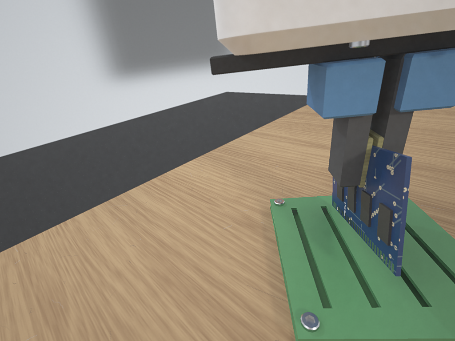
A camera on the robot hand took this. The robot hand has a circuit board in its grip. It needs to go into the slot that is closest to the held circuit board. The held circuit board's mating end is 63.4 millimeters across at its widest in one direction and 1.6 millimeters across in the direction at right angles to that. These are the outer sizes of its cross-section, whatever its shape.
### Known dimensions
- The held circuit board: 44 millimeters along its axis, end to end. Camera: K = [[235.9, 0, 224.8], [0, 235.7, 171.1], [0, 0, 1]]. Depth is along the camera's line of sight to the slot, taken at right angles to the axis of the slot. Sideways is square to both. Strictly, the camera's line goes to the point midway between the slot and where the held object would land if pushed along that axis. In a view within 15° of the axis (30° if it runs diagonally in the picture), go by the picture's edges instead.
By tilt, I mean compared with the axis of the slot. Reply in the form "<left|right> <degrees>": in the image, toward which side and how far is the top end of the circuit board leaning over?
left 6.5
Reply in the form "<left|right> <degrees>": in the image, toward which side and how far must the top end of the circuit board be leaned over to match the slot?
right 6.5
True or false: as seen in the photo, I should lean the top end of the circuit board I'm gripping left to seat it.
False
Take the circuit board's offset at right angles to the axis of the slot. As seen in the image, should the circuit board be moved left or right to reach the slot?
Left
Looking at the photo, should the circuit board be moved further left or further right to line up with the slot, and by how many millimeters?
Further left, 4.9 mm
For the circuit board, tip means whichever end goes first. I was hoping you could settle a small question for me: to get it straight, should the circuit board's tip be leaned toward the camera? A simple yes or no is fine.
No
